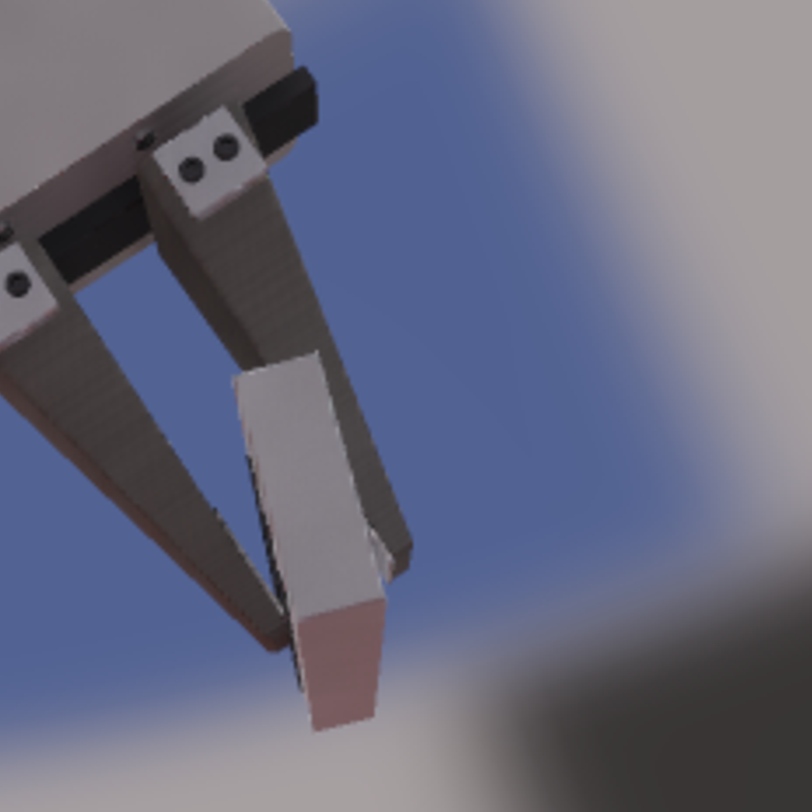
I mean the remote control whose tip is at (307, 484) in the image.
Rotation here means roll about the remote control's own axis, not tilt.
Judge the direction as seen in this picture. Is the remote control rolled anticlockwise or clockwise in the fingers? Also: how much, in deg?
18° clockwise
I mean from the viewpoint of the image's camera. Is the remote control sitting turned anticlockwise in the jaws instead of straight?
No
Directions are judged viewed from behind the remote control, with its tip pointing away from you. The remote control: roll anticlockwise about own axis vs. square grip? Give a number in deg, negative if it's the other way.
18
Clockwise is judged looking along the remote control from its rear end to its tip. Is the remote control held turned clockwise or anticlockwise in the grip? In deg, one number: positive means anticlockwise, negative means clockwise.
18
